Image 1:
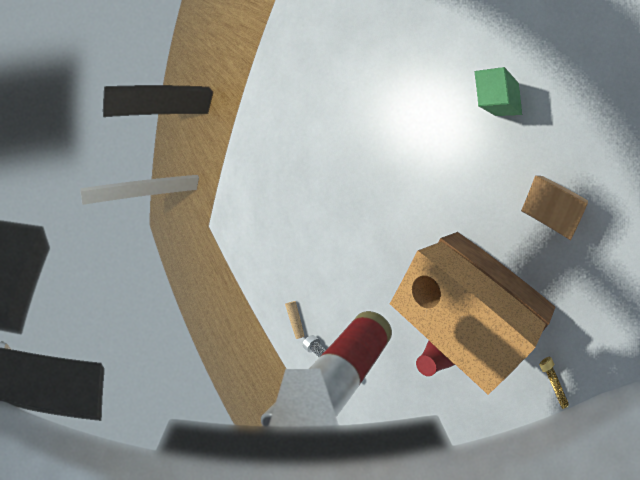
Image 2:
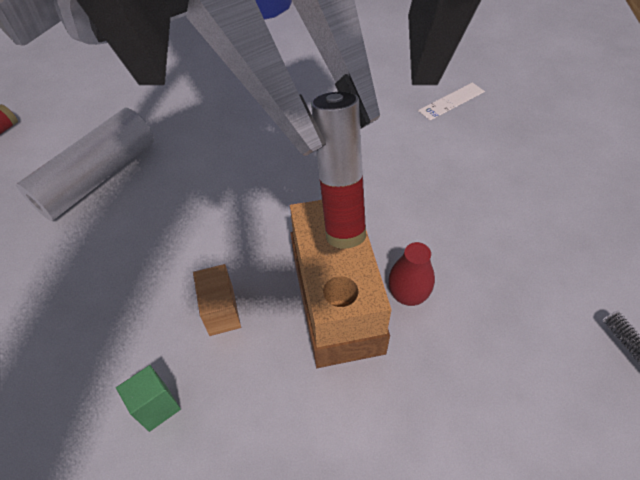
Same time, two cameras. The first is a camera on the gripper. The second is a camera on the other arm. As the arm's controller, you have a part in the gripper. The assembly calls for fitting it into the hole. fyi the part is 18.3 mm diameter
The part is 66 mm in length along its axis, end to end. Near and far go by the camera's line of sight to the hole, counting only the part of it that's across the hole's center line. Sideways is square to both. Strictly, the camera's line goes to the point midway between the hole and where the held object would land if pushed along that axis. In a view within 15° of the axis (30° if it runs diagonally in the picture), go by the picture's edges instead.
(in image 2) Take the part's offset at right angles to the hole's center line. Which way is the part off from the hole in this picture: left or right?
right
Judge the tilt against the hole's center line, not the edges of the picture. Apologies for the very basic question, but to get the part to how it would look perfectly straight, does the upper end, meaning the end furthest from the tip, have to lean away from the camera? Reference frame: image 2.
No
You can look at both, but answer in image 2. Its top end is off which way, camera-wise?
Away from the camera.
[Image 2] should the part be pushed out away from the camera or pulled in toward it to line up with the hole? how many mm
pulled in toward the camera, 2.3 mm
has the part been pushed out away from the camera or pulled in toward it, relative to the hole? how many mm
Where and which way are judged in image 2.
pushed out away from the camera, 2.3 mm
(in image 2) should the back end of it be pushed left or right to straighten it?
right
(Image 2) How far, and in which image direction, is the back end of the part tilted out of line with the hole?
5.1° to the left
